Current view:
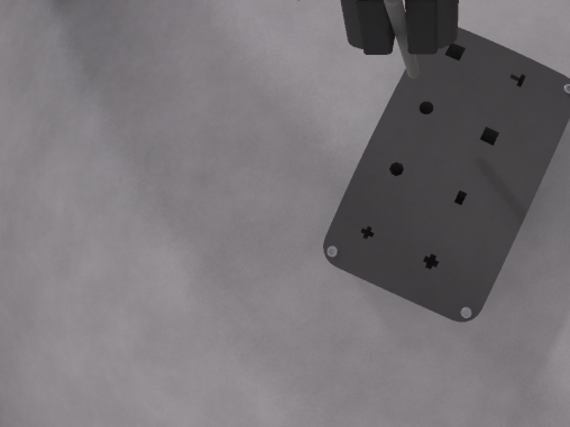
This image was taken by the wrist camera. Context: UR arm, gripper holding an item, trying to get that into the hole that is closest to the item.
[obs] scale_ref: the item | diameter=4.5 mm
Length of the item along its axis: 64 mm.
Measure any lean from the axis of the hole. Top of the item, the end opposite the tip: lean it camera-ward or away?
Away
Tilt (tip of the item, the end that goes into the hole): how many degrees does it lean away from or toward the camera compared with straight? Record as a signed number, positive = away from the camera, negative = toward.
2.3°
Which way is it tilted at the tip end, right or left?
right
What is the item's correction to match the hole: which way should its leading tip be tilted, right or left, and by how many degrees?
Left, 2.0 degrees
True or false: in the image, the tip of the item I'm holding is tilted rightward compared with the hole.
True
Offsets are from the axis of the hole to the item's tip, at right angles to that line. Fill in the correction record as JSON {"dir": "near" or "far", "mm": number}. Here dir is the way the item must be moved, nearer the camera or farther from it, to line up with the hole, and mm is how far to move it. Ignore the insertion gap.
{"dir": "near", "mm": 8}
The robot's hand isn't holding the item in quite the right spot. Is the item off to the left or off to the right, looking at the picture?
It's off to the left.
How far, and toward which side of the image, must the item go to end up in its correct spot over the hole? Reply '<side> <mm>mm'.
right 3mm
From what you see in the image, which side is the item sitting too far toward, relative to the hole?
The left
